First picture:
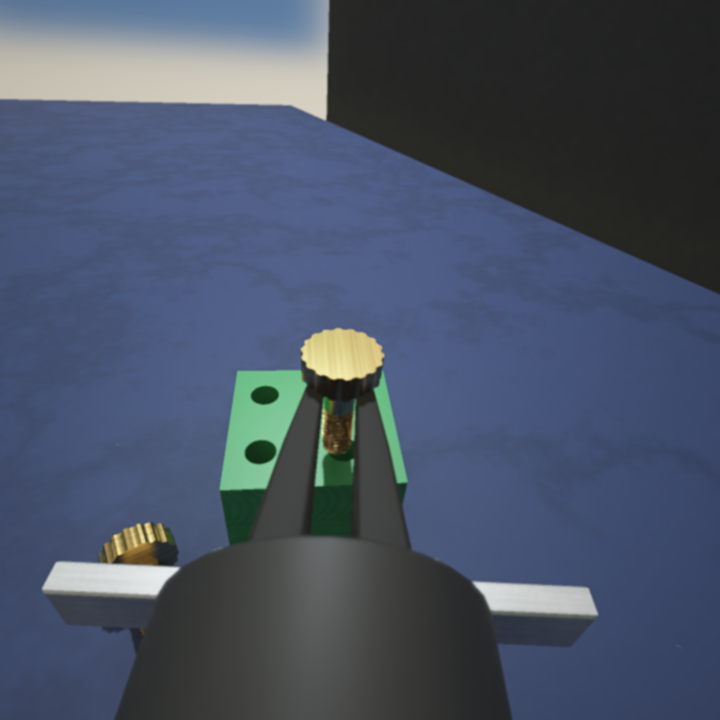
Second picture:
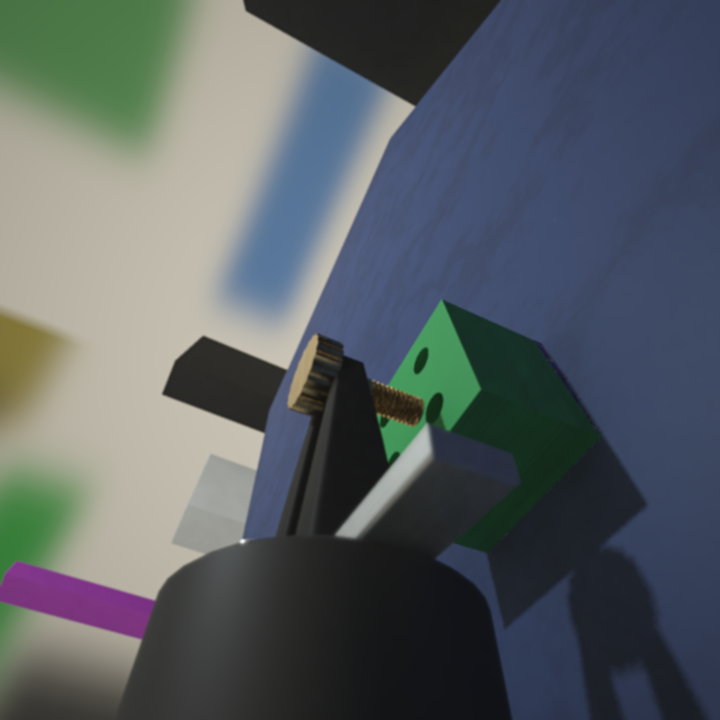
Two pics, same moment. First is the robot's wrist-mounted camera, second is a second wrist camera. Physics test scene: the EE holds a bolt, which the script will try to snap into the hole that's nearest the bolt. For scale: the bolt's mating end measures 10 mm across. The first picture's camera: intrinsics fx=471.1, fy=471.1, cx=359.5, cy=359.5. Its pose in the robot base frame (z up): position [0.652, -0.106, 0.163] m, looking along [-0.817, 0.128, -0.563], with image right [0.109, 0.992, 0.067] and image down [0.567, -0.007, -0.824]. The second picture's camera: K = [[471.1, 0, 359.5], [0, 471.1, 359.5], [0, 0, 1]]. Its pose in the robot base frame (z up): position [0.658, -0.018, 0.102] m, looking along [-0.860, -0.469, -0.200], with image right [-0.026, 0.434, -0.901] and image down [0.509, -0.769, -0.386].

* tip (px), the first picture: (336, 443)
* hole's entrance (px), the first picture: (343, 449)
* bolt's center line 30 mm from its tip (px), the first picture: (341, 376)
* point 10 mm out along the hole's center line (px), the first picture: (344, 429)
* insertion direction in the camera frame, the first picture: [-0.08, 0.78, 0.62]
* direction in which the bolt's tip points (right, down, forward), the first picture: [-0.08, 0.78, 0.62]
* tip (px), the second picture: (417, 412)
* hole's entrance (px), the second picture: (434, 408)
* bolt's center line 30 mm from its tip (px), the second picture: (331, 381)
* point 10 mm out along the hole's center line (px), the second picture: (407, 398)
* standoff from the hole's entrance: 5.1 mm
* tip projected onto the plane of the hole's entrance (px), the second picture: (430, 417)
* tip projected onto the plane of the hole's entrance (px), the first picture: (335, 453)
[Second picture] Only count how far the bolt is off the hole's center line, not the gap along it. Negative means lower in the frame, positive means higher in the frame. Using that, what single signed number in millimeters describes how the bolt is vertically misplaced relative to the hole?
-3.3 mm
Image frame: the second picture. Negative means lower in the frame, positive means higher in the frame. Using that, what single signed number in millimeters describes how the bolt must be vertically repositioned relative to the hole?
+3.3 mm
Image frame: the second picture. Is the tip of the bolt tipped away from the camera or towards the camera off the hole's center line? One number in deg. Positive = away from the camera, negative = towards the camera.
0.0
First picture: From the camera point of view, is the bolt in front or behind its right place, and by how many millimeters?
In front, 2.3 mm
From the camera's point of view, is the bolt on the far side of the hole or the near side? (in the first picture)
The near side
